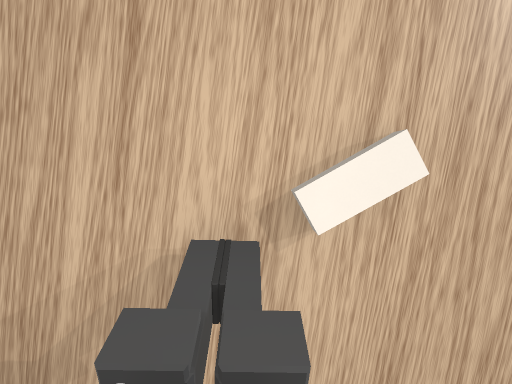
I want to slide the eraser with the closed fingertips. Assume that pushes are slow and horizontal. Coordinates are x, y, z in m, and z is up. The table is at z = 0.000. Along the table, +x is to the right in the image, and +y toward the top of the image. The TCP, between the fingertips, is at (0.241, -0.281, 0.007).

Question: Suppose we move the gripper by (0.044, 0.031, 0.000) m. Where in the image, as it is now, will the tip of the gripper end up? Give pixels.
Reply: (324, 186)

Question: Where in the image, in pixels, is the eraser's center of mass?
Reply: (357, 182)

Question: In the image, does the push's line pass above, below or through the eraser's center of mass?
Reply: Above it

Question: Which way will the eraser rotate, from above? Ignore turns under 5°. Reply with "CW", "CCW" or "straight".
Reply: CW

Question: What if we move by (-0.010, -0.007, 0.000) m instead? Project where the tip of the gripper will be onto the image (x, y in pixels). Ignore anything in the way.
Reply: (202, 272)

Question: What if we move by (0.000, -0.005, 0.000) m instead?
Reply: (225, 268)

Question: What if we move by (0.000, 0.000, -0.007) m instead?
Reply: (227, 252)
